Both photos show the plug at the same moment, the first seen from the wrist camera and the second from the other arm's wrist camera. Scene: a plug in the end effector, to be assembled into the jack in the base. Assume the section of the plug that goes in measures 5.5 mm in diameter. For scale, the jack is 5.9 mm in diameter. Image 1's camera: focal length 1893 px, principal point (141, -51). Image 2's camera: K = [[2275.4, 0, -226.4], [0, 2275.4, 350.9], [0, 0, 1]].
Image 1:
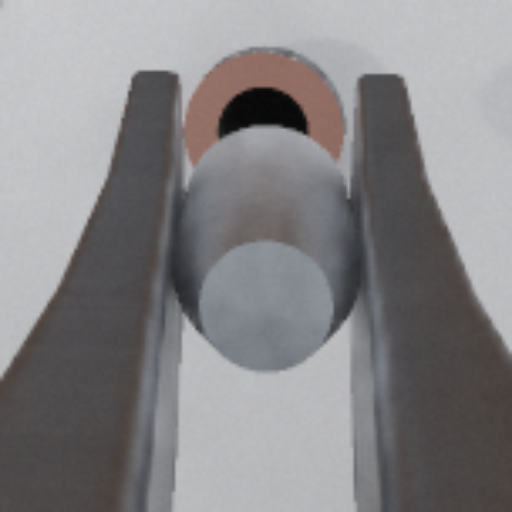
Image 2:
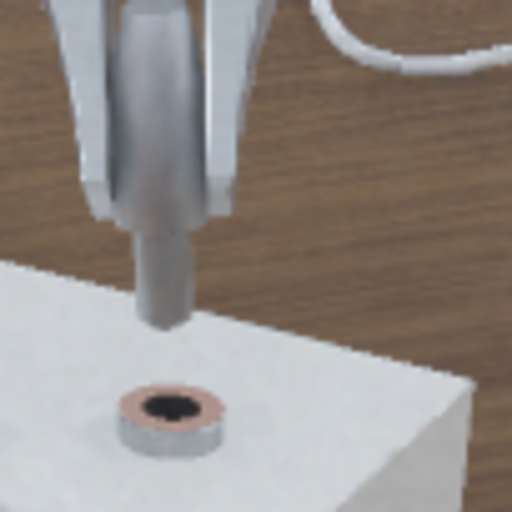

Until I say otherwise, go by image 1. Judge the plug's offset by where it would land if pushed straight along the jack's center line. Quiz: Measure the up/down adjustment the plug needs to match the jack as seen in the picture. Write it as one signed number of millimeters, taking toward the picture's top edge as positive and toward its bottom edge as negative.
+1 mm

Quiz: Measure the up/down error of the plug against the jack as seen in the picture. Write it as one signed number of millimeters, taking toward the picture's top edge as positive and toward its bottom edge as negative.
-1 mm

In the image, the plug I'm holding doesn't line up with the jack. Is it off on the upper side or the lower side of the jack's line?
lower

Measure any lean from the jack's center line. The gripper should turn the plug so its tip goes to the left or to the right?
So the tip goes to the right.

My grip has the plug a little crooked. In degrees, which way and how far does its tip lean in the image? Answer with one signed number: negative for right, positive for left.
4°

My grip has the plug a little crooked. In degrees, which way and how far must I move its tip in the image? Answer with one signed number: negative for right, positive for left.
-4°

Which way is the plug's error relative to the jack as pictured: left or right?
Right

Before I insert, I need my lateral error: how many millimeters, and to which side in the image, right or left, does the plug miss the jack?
1 mm, right
